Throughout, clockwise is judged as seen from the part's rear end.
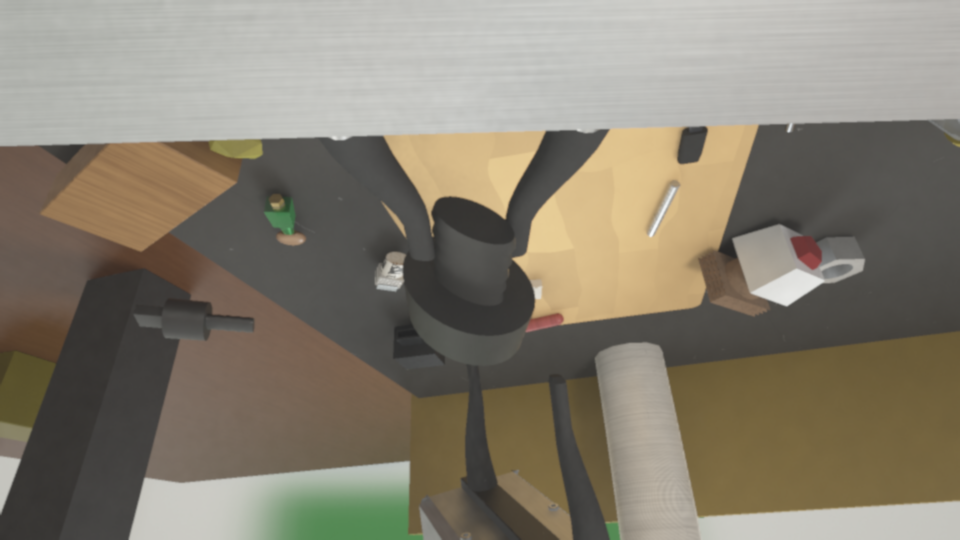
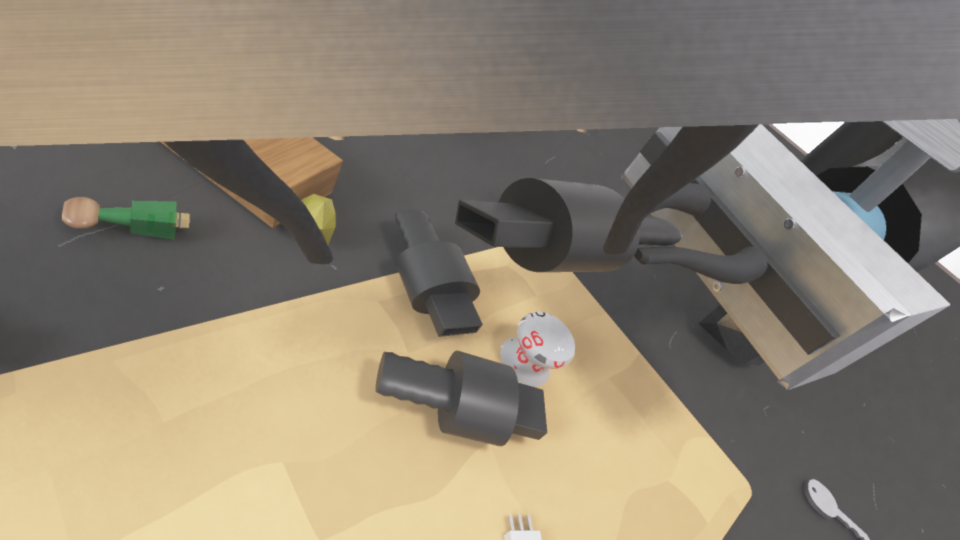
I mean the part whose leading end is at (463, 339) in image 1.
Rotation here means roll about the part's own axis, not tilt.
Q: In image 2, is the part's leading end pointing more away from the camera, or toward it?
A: Toward
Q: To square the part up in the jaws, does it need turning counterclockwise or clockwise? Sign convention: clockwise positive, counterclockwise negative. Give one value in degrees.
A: -30
